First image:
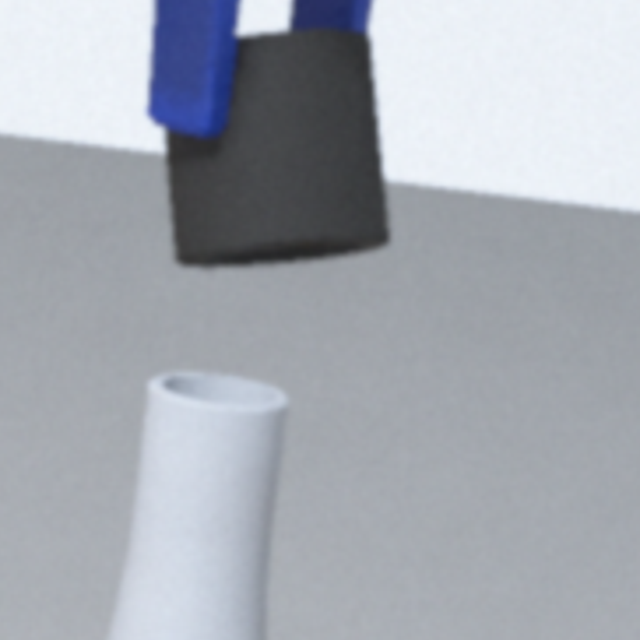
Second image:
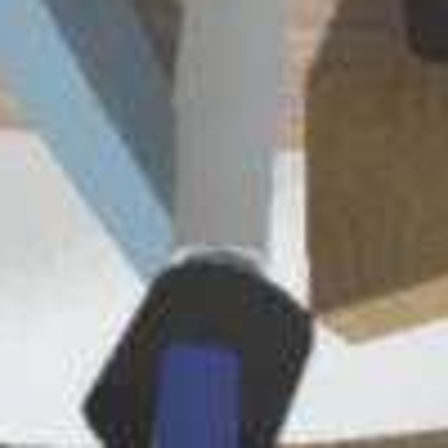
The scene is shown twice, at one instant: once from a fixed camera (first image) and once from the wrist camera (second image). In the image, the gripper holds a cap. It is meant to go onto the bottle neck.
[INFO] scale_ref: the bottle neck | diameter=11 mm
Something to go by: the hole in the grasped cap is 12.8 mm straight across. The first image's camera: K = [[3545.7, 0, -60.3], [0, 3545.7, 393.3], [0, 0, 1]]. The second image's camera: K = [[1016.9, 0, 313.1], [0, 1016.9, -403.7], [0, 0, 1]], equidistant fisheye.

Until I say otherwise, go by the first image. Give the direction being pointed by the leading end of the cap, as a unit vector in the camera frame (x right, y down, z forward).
[0.09, 0.99, -0.06]
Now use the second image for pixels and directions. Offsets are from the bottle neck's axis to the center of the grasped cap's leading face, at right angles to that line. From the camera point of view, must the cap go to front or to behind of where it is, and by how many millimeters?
To behind, 7.3 mm
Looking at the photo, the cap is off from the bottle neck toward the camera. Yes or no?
Yes
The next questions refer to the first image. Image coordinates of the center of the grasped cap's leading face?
(282, 254)
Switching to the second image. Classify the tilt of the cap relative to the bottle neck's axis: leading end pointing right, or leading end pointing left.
Right
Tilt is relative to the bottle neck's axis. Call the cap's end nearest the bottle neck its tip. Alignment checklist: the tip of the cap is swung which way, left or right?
right
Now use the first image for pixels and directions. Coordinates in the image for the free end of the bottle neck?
(219, 390)
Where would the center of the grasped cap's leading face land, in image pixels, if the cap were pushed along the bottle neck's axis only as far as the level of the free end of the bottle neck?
(267, 377)
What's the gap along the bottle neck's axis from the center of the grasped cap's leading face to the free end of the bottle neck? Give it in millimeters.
10.0 mm
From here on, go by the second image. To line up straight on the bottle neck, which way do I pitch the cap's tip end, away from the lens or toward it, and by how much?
Toward the lens, 12°
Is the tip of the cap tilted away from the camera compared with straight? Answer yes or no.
yes
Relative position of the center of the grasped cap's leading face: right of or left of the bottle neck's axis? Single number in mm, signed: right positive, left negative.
1.4
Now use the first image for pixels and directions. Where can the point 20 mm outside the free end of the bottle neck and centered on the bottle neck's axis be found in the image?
(251, 137)
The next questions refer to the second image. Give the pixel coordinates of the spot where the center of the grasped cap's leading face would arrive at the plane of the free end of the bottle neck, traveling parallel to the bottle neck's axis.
(235, 236)
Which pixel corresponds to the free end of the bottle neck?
(220, 269)
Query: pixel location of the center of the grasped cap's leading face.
(232, 317)
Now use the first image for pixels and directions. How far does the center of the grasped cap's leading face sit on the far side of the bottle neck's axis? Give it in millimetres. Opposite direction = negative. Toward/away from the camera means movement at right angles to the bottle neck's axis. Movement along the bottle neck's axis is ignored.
6.6
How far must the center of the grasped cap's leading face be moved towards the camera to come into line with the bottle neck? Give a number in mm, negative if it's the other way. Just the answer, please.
6.6
